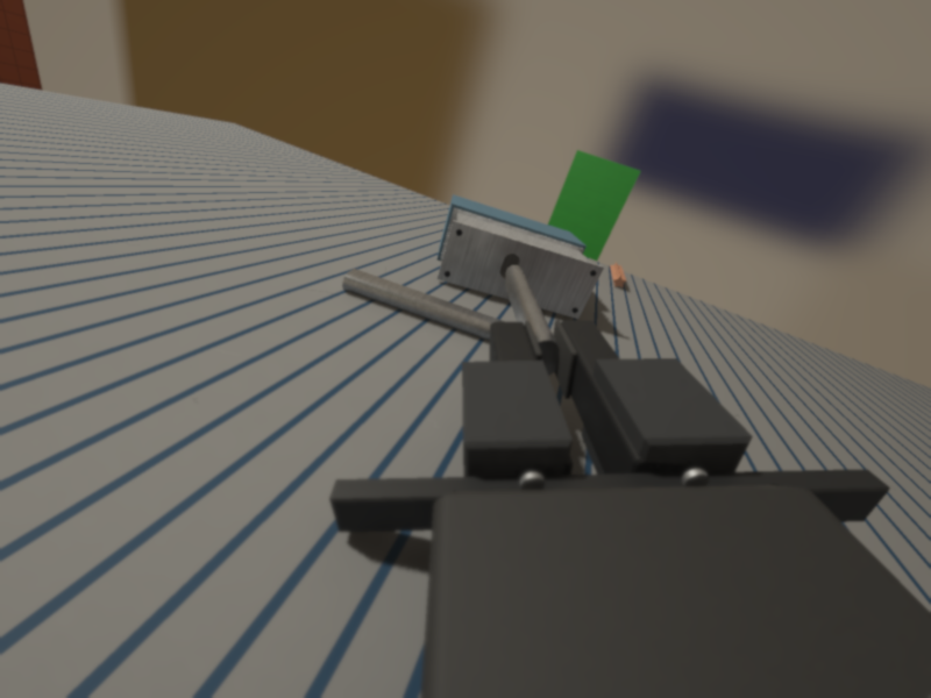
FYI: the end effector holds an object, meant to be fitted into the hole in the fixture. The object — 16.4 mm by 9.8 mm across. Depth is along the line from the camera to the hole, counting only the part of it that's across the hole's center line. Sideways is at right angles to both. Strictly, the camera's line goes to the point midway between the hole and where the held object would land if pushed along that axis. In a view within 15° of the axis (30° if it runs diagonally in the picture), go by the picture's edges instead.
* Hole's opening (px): [509, 266]
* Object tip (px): [513, 278]
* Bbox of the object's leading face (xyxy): [505, 265, 522, 291]
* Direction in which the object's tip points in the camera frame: [-0.02, -0.50, 0.87]
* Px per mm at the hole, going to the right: 1.6
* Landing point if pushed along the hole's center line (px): [508, 265]
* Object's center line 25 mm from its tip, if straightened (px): [519, 294]
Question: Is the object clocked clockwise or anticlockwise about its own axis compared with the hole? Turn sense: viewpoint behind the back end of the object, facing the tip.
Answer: Anticlockwise
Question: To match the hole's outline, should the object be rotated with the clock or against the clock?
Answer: with
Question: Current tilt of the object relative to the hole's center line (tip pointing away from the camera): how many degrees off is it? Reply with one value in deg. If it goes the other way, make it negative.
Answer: 0
